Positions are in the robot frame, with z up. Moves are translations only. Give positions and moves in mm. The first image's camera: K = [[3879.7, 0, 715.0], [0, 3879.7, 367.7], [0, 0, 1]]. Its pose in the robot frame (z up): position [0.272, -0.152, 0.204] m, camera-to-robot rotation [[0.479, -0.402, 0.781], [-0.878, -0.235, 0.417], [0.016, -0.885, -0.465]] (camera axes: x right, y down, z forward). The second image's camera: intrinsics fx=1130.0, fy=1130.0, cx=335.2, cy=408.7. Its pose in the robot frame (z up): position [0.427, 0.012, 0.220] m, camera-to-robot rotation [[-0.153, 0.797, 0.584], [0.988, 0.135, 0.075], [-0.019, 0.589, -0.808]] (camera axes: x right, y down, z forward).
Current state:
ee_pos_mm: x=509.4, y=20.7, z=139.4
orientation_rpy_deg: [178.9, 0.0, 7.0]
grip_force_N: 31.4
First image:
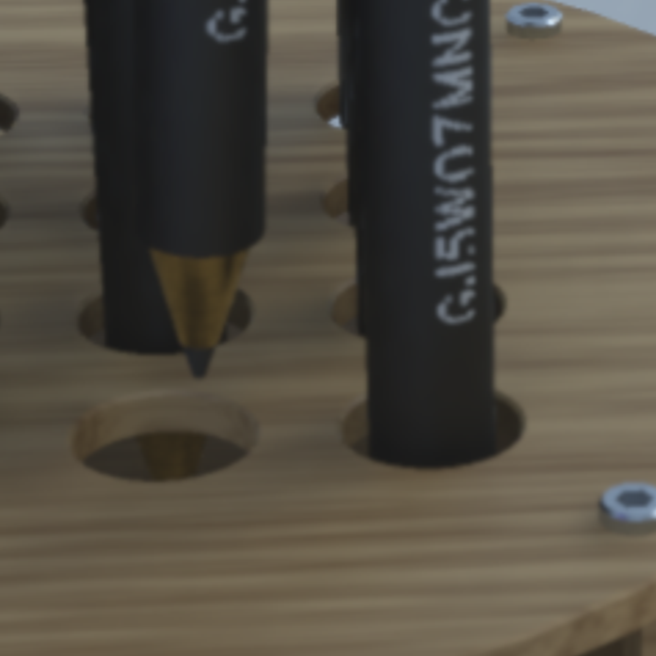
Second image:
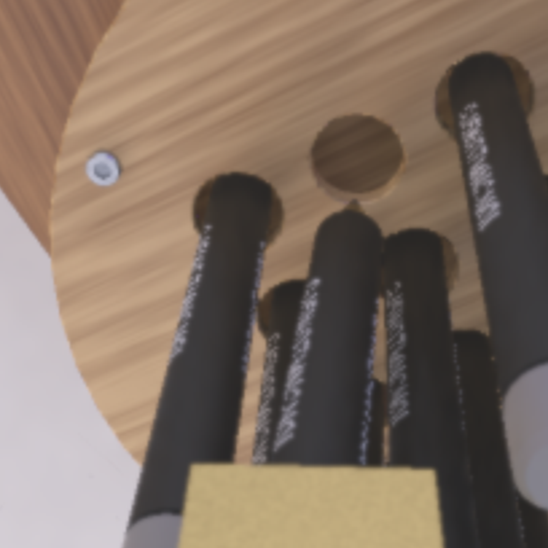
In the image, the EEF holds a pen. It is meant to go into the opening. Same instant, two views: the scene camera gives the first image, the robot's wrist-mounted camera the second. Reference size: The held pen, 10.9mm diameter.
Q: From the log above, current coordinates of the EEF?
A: x=509.4, y=20.7, z=139.4
